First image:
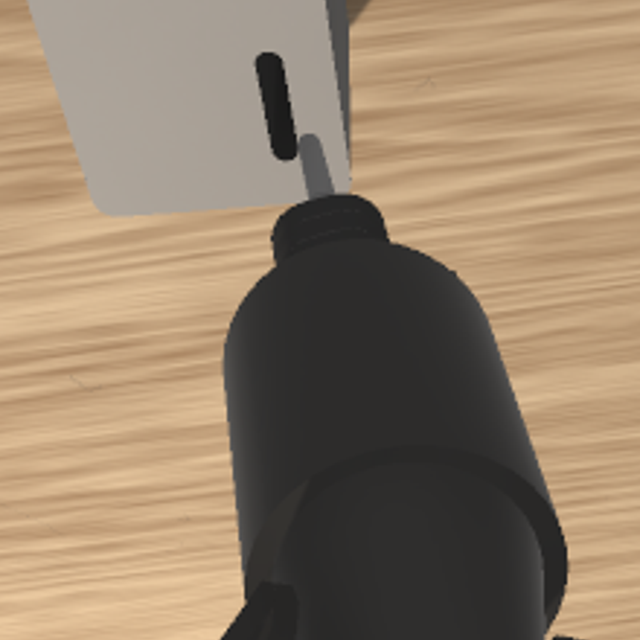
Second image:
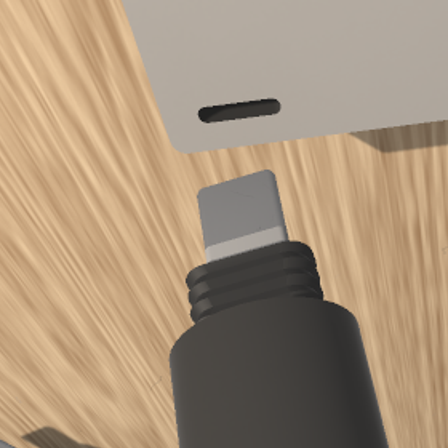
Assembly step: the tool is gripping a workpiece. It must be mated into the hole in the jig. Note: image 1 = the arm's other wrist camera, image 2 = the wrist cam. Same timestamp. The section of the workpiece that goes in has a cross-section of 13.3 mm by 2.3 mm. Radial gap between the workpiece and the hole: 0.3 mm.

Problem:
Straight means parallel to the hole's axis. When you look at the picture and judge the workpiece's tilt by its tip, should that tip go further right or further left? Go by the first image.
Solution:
The tip should go further right.
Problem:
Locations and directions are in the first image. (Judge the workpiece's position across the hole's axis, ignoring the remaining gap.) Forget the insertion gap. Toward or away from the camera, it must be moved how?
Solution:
Toward the camera
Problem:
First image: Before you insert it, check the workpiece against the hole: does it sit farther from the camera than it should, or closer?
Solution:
Farther
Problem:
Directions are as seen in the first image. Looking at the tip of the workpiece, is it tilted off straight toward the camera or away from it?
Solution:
Away
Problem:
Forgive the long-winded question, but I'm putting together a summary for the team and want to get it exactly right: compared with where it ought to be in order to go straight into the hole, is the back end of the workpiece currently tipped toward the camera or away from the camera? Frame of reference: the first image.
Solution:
Toward
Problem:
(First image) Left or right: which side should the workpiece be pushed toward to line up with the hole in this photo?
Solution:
left
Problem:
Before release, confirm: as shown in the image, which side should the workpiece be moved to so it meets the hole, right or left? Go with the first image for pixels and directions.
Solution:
Left
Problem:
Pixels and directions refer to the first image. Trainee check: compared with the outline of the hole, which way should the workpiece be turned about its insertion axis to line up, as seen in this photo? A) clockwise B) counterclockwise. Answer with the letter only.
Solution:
A
